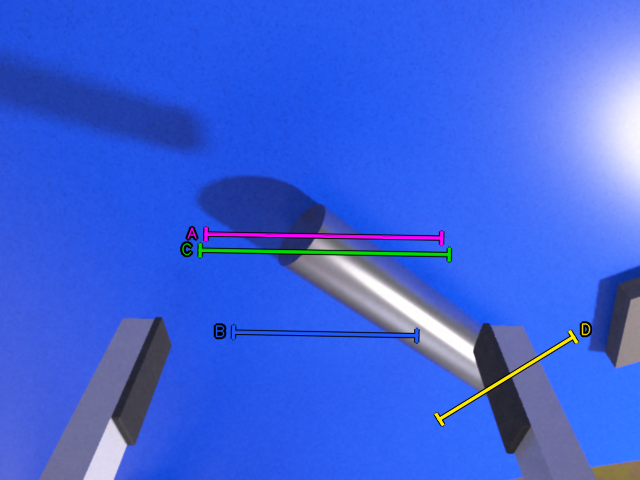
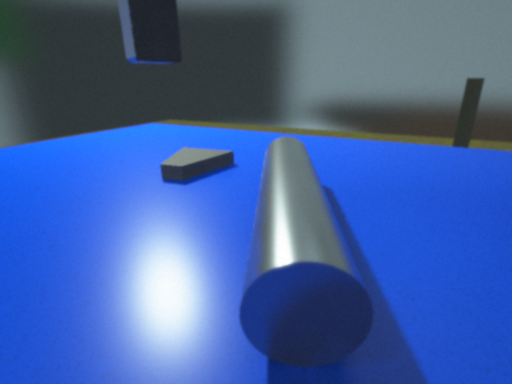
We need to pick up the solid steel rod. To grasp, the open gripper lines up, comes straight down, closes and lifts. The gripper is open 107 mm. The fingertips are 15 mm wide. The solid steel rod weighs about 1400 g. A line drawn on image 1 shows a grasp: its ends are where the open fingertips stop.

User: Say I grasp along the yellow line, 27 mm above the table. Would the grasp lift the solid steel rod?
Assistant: No
